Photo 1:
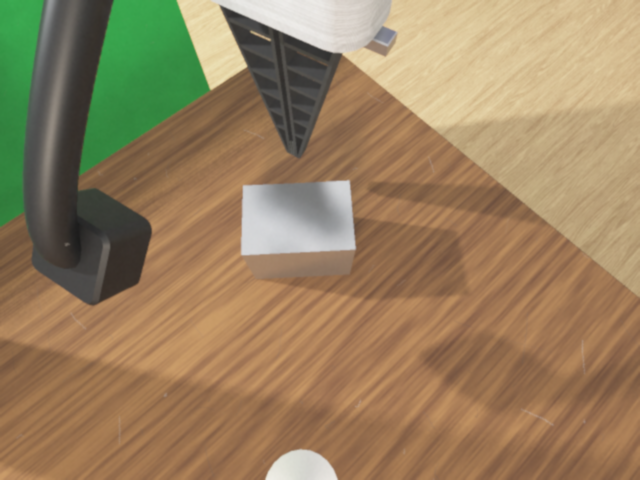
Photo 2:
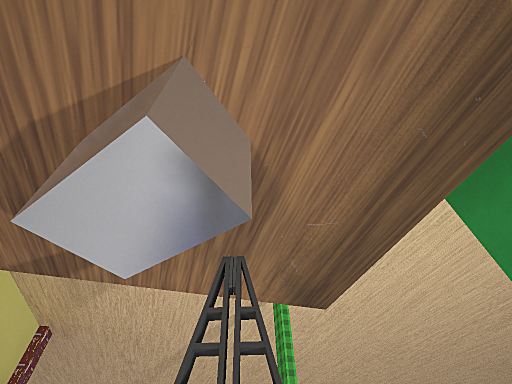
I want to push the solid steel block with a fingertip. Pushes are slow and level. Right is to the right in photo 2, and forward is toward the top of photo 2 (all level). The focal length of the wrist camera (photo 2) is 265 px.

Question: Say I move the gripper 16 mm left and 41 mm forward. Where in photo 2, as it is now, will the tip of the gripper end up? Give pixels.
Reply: (188, 202)

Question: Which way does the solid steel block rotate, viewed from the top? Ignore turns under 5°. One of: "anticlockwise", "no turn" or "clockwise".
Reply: anticlockwise
